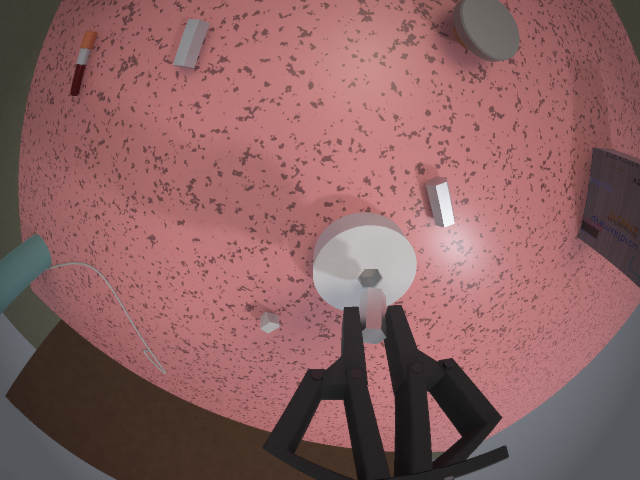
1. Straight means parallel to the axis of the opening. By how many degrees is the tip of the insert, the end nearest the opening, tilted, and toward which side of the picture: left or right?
12° to the right

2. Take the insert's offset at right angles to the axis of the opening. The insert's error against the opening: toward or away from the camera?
Away

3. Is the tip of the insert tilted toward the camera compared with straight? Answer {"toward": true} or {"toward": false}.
{"toward": true}

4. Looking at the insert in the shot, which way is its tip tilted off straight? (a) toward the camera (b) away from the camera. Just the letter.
a

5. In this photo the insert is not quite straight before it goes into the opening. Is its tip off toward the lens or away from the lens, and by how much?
Toward the lens, 3°
